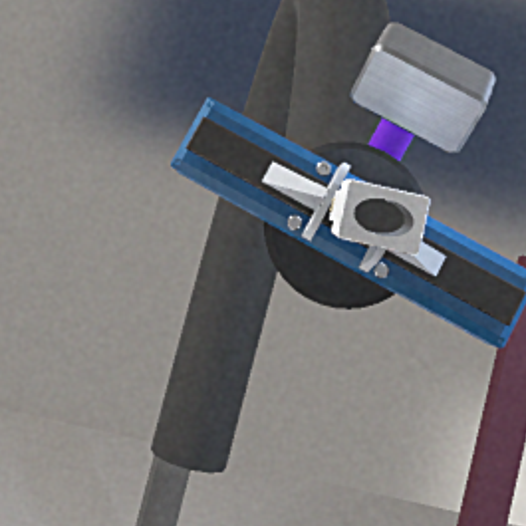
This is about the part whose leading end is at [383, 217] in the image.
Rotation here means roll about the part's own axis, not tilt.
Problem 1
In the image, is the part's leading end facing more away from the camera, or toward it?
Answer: Toward

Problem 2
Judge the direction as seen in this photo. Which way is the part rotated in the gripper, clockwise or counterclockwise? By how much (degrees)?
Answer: 16° counterclockwise
